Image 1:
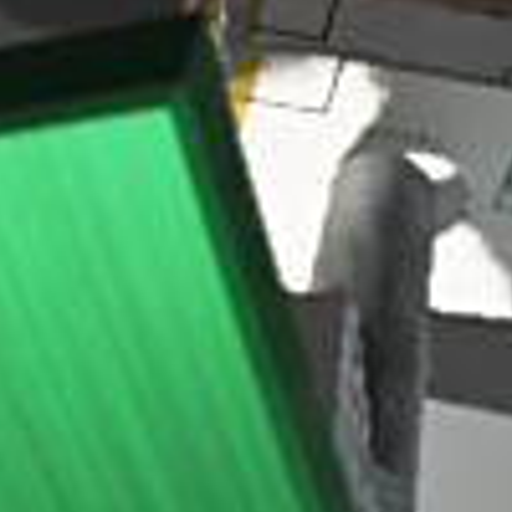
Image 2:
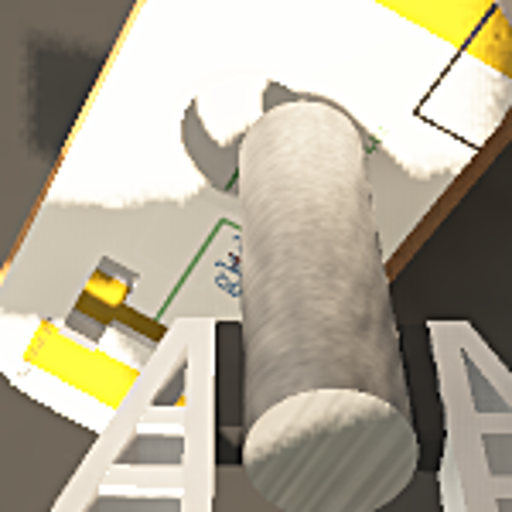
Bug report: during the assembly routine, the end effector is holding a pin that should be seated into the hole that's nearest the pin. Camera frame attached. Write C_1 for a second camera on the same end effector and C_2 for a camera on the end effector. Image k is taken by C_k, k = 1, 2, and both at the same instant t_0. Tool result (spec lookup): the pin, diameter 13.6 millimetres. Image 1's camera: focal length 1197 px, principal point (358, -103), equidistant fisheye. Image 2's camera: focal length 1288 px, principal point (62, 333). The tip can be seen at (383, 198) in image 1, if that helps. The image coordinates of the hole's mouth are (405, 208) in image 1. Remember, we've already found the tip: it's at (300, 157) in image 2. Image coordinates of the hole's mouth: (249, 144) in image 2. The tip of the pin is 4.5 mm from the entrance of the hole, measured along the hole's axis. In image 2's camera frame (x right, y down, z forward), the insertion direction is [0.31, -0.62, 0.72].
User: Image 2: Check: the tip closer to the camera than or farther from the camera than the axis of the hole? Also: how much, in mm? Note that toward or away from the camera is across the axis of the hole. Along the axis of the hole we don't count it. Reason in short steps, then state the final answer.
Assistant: Image 2: tip at (300, 157), hole at (249, 144)
Image 1: tip at (383, 198), hole at (405, 208)
Let g be the gap along the axis, d the offset away from image 2's camera, and s the offset to the right in image 2
s ≈ 6.0 mm
In image 2 it looks -0.7 mm out along the axis: 0.55 g + 0.83 d - 0.03 s = -0.7
In image 1 it looks -2.7 mm across the axis (right is positive): 0.99 d + 0.15 s = -2.7
Solving: g = 4.5 mm, d = -3.6 mm
So: Closer, 3.6 mm
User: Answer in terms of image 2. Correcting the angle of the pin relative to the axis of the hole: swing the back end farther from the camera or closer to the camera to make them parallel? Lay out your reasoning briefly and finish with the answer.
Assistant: Tip at (300, 157)
50 mm back along its center line: (328, 445)
If it were straight, that would be at (192, 469)
The difference has a component of 58.9 px closer to the camera
At about 8.44 px/mm, that's 58.9 / 8.44 = 7.0 mm
Its back end leans asin(7.0 / 50) = 8° that way, so its tip points farther from the camera
So: Farther
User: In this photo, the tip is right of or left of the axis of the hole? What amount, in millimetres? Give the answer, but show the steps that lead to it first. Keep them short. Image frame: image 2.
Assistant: Tip at (300, 157), hole at (249, 144)
Gap along the axis ≈ 4.5 mm
Pushed straight in, it lands at (307, 136)
Its miss has a component of 51.8 px right
Scale that way ≈ 8.68 px/mm
Offset = 51.8 / 8.68 = 6.0 mm
So: Right, 6.0 mm
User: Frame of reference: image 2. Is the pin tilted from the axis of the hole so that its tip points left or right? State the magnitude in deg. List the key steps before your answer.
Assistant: Tip at (300, 157)
50 mm back along its center line: (328, 445)
If it were straight, that would be at (192, 469)
The difference has a component of 115.8 px right
At about 12.28 px/mm, that's 115.8 / 12.28 = 9.4 mm
Its back end leans asin(9.4 / 50) = 11° that way, so its tip points left
So: Left, 11°
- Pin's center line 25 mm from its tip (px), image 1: (364, 325)
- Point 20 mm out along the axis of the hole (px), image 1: (417, 326)
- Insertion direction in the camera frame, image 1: [-0.04, -0.50, 0.87]
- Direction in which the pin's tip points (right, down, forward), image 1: [0.09, -0.31, 0.94]
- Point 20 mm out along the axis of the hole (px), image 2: (209, 242)
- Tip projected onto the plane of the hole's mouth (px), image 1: (381, 174)
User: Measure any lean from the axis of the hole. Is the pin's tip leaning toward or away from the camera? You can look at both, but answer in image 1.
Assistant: It's leaning away from the camera.
